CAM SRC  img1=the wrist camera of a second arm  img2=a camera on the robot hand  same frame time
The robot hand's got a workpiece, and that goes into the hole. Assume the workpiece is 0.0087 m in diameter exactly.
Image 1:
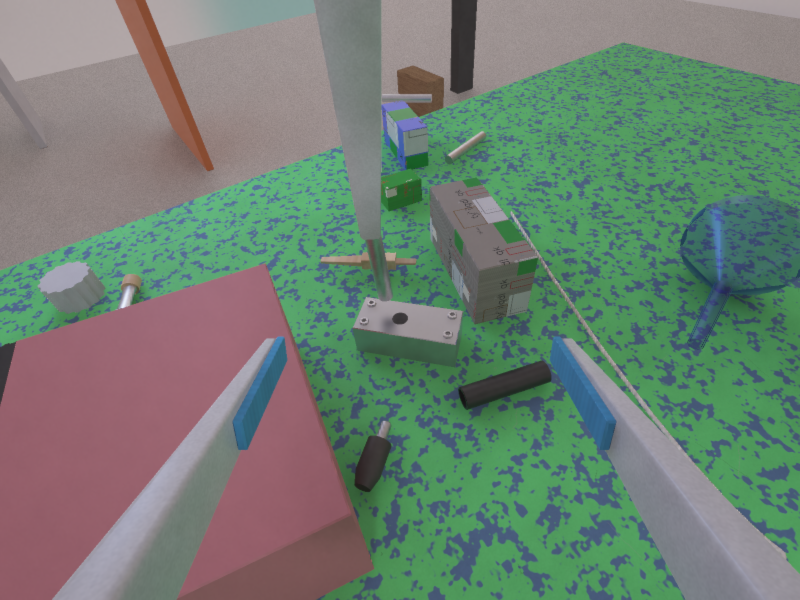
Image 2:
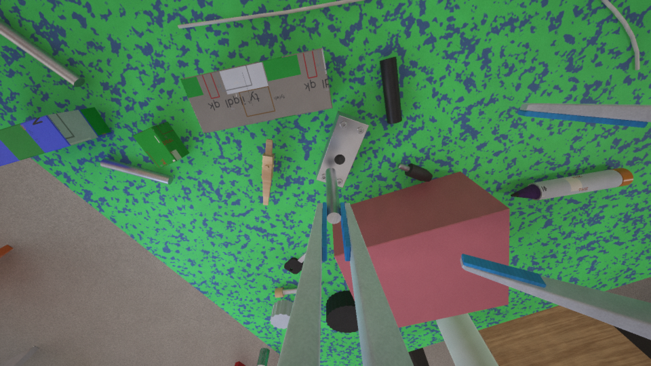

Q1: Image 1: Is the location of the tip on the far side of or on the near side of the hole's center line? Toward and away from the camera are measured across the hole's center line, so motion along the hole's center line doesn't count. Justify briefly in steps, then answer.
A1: Image 1: tip at (385, 295), hole at (400, 318)
Image 2: tip at (330, 172), hole at (339, 159)
Let g be the gap along the axis, d the offset away from image 1's camera, and s the offset to the right in image 1
s ≈ -6.7 mm
In image 1 it looks 13.5 mm out along the axis: 0.67 g + 0.74 d + 0.02 s = 13.5
In image 2 it looks -9.1 mm across the axis (right is positive): -0.99 d + 0.16 s = -9.1
Solving: g = 11.4 mm, d = 8.1 mm
Answer: far side
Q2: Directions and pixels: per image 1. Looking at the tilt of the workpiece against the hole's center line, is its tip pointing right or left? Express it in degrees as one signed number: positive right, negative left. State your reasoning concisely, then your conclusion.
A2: Tip at (385, 295)
30 mm back along its center line: (377, 256)
If it were straight, that would be at (380, 255)
The difference has a component of 3.6 px left
At about 1.93 px/mm, that's 3.6 / 1.93 = 1.9 mm
Its tail end leans asin(1.9 / 30) = 4° that way, so its tip points right
Answer: 4
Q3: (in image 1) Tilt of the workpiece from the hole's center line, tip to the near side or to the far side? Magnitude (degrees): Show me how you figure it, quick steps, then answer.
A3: If it were straight, the workpiece would be seen about 45° from end-on
It's seen about 45° from end-on
Its tail end leans 45 - 45 = 0°
Answer: 0 deg
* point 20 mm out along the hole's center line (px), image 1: (397, 293)
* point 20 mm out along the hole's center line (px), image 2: (341, 168)
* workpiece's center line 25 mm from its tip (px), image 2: (331, 188)
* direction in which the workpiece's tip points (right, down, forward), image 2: [-0.01, -0.51, 0.86]
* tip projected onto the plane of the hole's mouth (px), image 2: (330, 167)
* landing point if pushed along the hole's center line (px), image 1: (387, 309)
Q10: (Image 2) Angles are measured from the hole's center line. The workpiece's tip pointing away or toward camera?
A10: toward
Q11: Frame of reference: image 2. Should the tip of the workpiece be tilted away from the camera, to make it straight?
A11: Yes
